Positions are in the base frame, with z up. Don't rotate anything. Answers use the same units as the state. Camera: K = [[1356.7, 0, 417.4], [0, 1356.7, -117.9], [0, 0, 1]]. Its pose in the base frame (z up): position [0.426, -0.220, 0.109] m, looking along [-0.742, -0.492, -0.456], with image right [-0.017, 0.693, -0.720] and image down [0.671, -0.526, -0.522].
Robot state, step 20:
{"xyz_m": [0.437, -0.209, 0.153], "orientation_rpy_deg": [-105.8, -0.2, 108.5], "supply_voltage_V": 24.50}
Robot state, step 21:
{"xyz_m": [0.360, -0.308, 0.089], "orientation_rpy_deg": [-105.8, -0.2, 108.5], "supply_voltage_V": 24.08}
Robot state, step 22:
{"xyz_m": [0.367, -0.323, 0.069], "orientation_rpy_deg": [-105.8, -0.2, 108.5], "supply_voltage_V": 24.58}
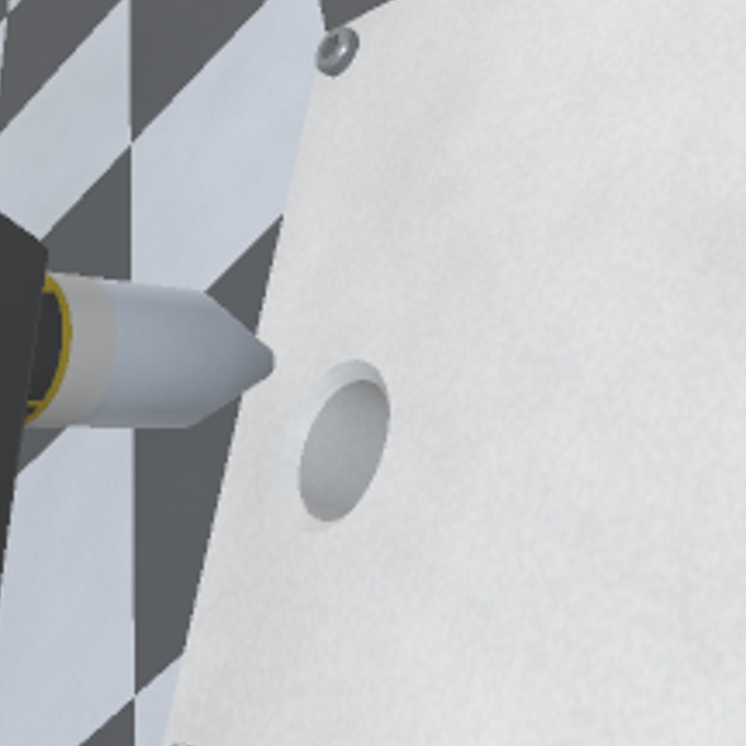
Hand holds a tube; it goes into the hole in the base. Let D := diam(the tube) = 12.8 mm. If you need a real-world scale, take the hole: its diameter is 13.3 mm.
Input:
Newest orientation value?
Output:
[-105.8, -0.2, 108.5]

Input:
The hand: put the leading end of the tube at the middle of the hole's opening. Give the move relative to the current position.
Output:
[0.010, 0.007, -0.004]

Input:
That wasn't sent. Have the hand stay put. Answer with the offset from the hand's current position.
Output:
[0.000, 0.000, 0.000]
